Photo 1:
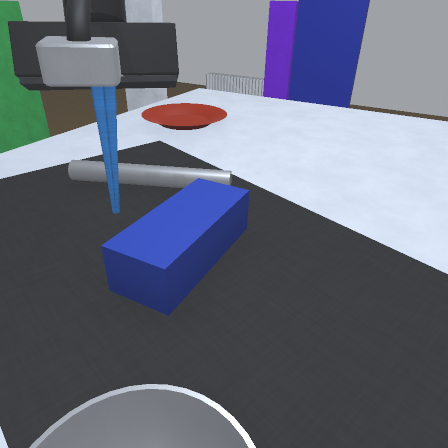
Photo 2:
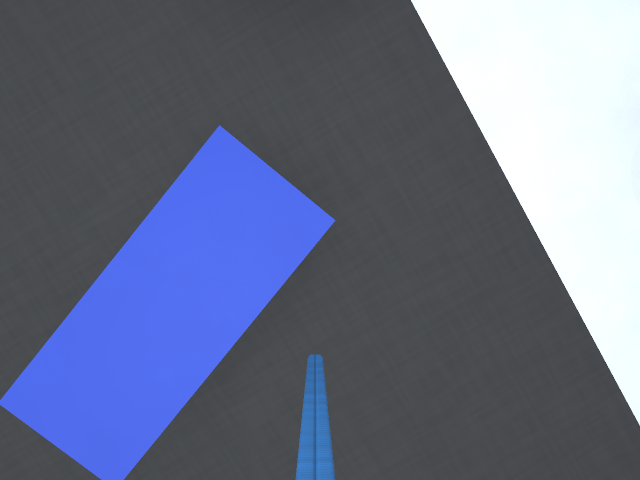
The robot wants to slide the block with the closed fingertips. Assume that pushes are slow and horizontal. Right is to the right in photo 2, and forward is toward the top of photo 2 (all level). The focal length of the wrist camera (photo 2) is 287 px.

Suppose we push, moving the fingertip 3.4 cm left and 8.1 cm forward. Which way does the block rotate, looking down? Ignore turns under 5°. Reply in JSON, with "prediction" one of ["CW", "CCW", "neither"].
{"prediction": "CCW"}
